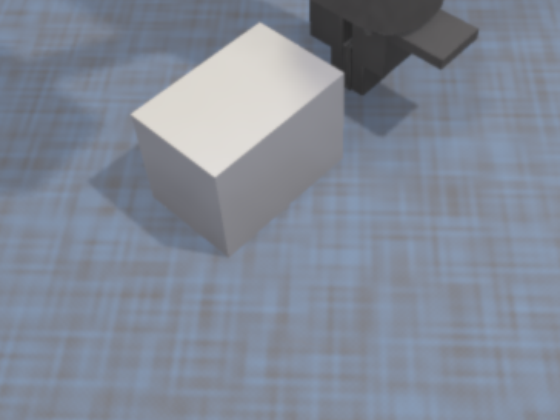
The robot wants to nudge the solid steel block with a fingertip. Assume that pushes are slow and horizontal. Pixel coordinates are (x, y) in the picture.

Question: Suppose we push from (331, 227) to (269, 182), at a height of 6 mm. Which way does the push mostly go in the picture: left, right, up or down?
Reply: left

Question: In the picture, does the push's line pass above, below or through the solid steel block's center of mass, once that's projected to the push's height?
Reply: Through it

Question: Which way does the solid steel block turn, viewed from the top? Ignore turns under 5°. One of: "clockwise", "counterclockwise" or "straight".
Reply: straight
